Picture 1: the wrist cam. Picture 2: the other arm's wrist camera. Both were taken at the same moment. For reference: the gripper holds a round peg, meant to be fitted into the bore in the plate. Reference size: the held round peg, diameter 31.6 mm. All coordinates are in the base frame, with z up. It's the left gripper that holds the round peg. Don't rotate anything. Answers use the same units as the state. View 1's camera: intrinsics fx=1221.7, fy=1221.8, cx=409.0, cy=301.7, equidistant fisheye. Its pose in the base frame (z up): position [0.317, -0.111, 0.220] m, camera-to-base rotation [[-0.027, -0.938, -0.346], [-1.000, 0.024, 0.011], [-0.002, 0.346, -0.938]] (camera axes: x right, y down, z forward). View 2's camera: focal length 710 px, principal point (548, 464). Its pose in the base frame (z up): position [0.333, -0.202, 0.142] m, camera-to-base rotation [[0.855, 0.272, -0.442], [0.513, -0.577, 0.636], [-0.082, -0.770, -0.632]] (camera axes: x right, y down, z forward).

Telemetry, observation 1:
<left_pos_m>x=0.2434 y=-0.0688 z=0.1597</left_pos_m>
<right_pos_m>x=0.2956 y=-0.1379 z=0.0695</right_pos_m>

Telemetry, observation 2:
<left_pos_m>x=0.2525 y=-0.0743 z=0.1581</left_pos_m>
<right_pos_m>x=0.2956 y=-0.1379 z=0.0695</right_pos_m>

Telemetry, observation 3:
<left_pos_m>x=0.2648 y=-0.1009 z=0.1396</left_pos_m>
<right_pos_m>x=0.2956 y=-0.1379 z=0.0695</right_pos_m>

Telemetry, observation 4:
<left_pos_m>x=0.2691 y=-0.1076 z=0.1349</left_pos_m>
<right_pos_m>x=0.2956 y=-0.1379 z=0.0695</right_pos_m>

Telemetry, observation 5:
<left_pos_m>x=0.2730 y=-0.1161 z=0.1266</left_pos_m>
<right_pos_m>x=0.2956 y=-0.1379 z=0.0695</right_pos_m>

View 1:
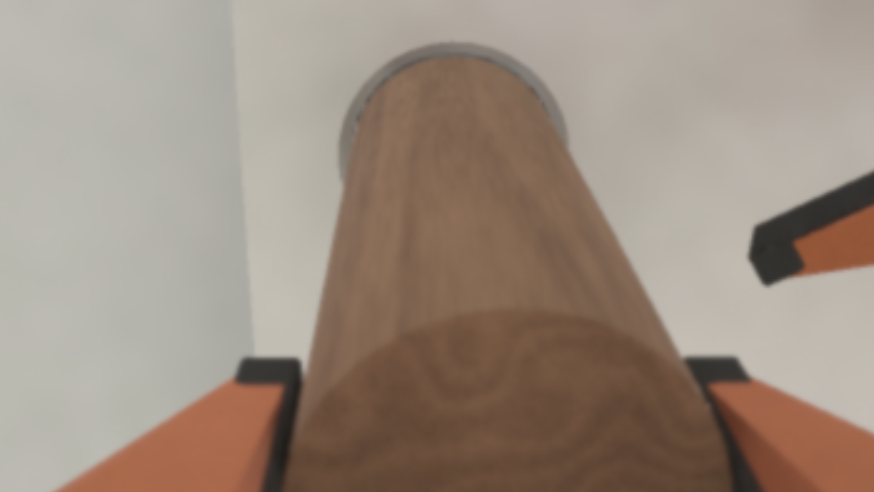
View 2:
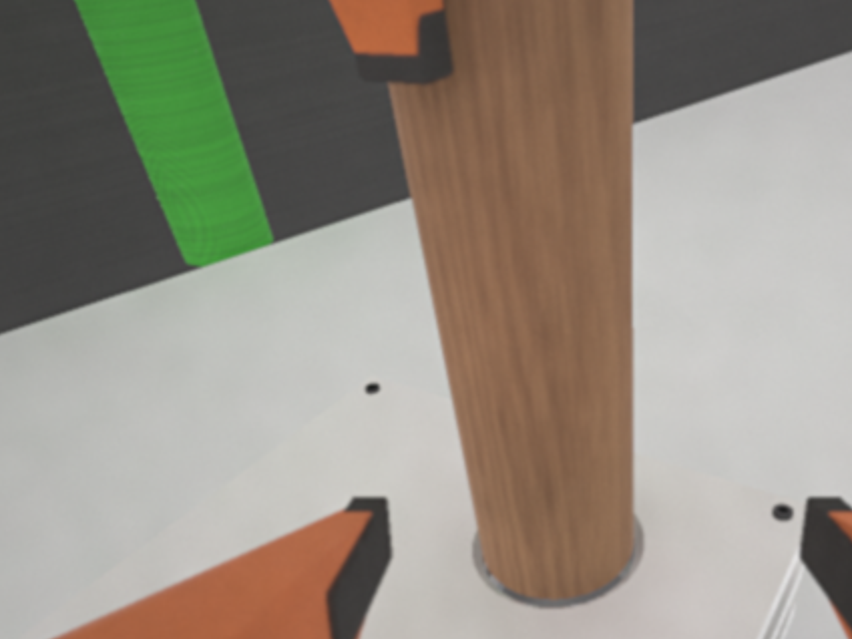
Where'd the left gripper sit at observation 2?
x=0.2525 y=-0.0743 z=0.1581
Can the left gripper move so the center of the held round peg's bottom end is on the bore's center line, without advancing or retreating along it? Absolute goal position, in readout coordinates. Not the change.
x=0.2730 y=-0.1161 z=0.1266
